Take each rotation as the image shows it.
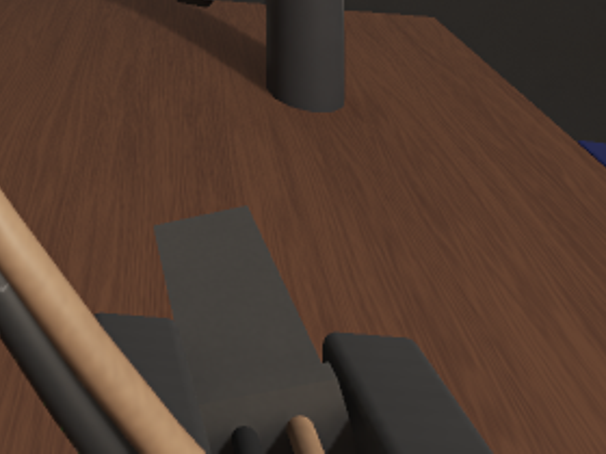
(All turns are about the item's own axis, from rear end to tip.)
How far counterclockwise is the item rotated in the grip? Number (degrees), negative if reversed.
17
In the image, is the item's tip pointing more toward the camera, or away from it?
Away
